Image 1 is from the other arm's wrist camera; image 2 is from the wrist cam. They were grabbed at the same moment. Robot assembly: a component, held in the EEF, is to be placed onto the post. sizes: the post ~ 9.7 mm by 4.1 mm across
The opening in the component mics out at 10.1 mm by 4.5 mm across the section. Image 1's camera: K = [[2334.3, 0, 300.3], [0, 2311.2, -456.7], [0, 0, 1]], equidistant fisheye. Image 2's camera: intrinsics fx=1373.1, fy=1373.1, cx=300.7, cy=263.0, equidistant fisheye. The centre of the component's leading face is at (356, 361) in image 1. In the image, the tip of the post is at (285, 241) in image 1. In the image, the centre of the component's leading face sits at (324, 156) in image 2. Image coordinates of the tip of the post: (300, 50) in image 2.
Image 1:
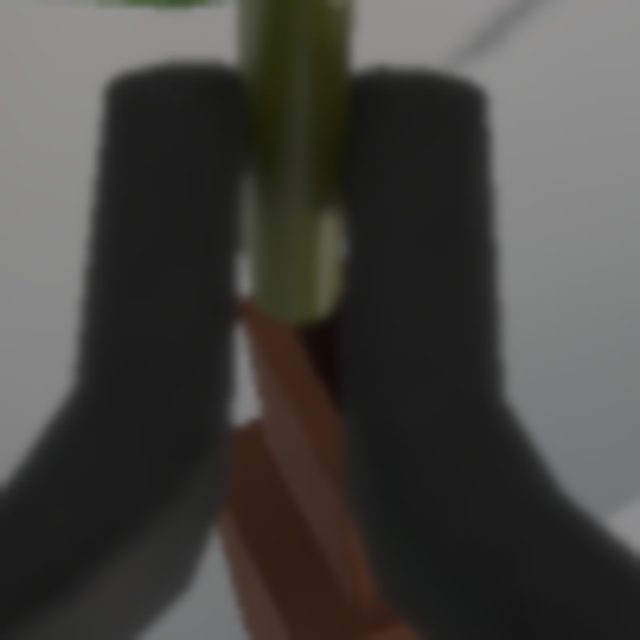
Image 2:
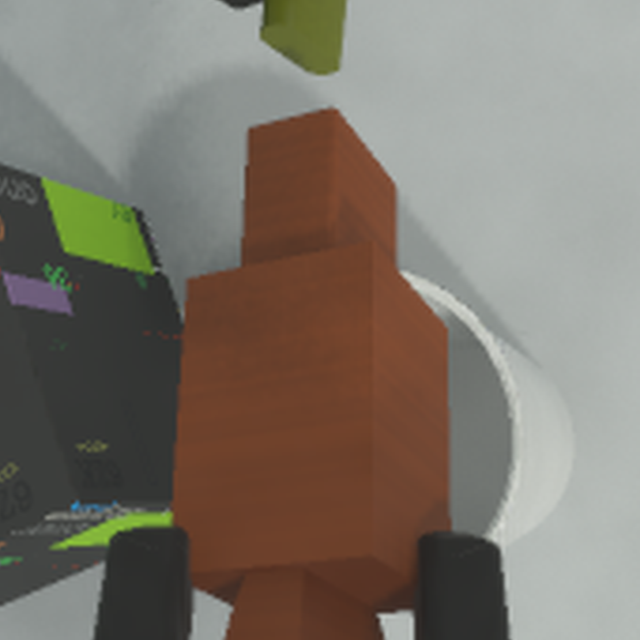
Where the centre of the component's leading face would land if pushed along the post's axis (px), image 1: (367, 228)
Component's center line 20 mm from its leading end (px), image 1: (384, 542)
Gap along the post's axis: 12 mm

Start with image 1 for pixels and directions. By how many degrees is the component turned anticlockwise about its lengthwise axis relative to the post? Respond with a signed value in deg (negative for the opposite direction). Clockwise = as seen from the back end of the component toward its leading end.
-14

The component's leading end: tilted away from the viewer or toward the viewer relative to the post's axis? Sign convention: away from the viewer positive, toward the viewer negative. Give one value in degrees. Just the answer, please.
0
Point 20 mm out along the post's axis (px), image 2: (277, 245)
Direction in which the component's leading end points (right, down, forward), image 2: [0.02, -0.88, 0.47]
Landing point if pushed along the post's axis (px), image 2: (336, 40)

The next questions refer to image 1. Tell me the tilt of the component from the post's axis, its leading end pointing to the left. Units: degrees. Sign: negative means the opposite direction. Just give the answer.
+7

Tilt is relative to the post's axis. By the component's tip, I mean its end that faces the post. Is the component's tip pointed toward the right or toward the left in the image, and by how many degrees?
Toward the left, 7°
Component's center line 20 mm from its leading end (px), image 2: (320, 363)

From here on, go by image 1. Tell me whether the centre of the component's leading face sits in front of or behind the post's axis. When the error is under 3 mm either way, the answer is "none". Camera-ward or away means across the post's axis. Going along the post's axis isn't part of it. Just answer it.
none

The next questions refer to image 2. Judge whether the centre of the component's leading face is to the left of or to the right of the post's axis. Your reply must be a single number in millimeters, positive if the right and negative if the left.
+3

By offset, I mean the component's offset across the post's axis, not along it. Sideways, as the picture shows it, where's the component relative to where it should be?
Too far right
